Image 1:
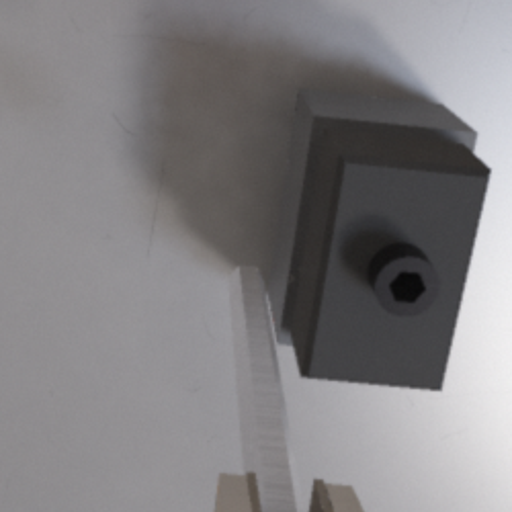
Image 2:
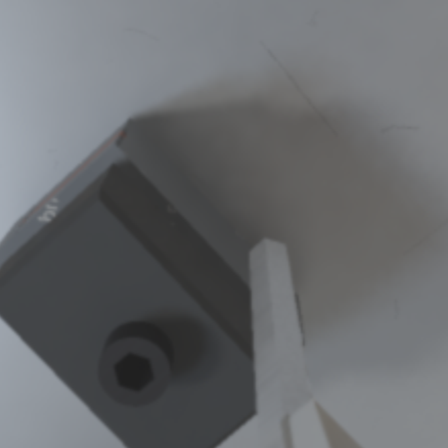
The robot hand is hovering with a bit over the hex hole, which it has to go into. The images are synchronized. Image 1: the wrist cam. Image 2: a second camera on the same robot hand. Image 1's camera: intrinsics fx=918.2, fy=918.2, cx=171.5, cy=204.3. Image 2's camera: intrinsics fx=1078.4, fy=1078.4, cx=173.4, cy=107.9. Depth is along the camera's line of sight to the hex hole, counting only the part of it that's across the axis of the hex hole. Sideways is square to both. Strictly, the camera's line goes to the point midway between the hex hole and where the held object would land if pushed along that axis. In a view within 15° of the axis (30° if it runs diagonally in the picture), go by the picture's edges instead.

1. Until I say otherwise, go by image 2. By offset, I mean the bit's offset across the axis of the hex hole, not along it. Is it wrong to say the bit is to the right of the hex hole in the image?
No
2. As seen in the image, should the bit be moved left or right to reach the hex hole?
Left
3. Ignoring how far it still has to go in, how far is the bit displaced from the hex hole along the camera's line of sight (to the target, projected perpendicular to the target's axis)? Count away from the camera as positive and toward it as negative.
-23 mm
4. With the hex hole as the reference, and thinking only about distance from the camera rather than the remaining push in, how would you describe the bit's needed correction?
Further from the camera
